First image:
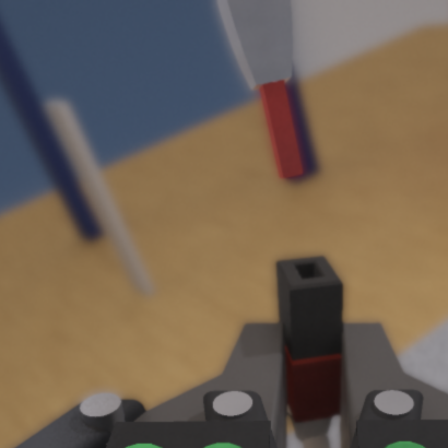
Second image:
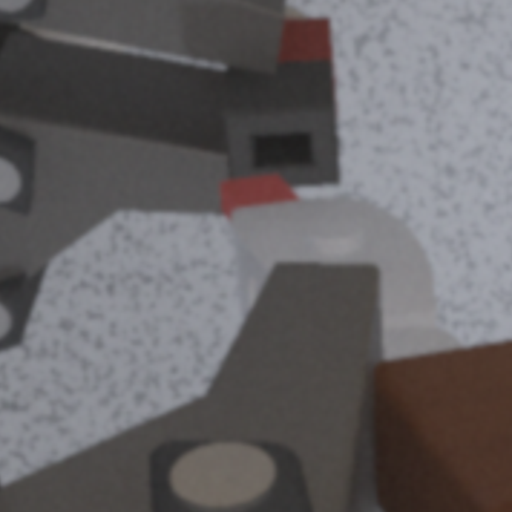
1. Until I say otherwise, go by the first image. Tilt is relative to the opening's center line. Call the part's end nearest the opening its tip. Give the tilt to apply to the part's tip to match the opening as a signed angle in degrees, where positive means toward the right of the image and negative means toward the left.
-11°
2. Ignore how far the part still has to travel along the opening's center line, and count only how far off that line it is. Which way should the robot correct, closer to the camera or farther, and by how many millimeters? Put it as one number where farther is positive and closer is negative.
+3 mm
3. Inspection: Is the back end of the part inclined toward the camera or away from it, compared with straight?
The back end is inclined 14° away from the camera.
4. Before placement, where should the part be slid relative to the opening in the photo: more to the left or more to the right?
It should be slid more to the right.
